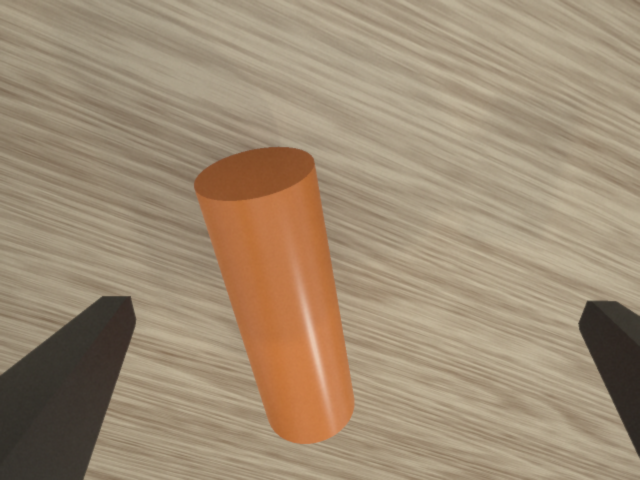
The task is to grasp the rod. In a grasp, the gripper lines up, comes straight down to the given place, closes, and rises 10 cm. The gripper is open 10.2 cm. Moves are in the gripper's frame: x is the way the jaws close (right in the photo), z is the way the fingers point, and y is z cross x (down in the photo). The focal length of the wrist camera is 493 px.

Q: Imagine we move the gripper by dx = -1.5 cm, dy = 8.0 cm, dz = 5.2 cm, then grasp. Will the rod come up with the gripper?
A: Yes.

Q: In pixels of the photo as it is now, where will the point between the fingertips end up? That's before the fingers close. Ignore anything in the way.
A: (301, 378)
